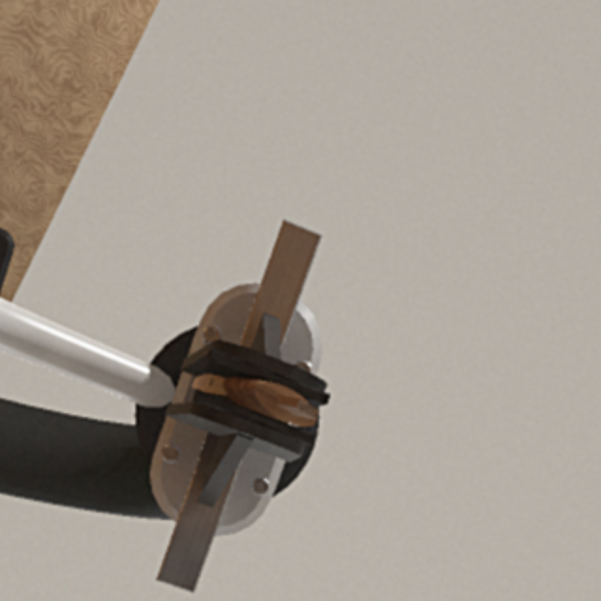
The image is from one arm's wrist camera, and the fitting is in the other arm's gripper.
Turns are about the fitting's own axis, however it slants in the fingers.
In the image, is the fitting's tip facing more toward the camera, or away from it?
toward
